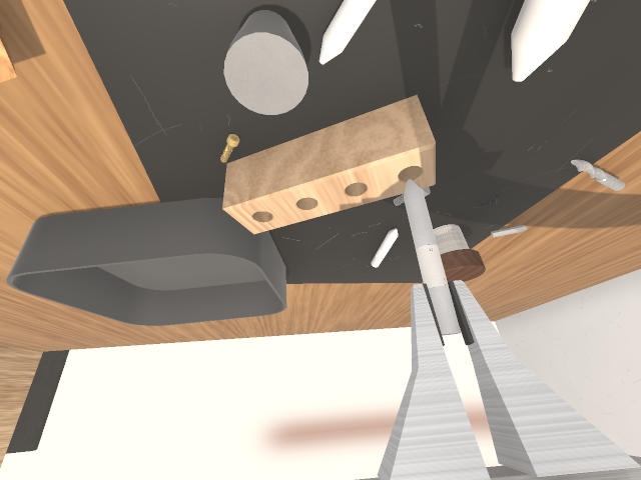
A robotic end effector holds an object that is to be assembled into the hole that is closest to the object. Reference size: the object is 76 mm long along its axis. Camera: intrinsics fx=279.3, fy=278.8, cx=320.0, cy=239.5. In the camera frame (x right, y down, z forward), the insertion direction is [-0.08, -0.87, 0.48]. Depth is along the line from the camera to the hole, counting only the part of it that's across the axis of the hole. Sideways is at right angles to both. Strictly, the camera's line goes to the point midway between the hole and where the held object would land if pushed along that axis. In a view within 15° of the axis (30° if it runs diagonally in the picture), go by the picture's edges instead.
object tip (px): (409, 180)
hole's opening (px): (410, 174)
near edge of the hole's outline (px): (408, 167)
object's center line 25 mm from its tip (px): (420, 223)
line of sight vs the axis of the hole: 52 deg
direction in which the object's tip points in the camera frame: [-0.08, -0.91, 0.40]
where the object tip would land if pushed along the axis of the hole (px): (409, 178)
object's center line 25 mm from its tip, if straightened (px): (421, 221)
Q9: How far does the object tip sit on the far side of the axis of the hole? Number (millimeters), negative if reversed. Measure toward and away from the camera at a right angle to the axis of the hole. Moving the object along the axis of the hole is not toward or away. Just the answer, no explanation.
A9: 3
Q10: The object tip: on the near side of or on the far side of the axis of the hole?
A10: far side
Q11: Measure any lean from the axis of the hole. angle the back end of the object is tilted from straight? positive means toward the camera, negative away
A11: -5°
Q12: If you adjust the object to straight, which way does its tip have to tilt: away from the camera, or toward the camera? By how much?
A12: Away from the camera, 5 degrees
